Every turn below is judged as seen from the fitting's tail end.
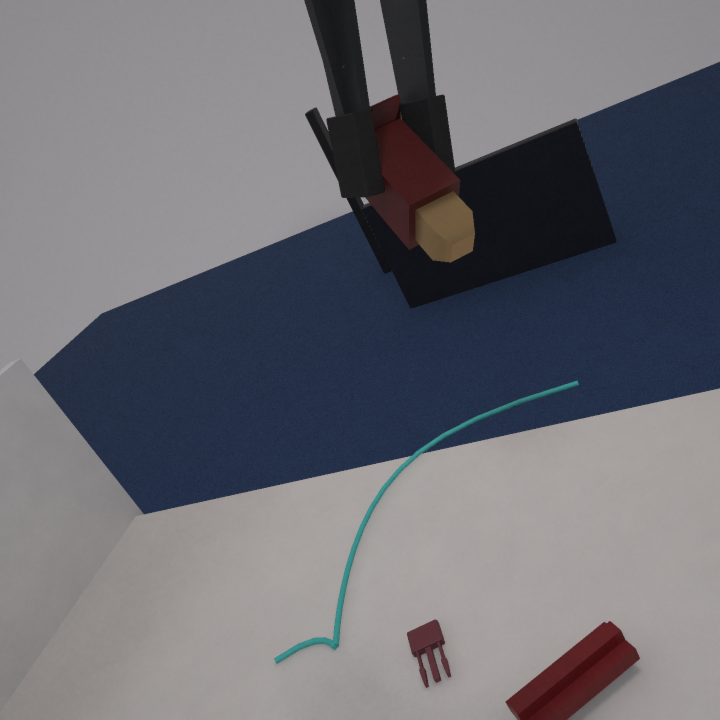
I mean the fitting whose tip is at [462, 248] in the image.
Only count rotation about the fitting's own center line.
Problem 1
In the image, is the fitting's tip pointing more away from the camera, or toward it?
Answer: Toward

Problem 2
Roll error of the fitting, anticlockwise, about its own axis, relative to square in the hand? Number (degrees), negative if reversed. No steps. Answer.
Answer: -16.7
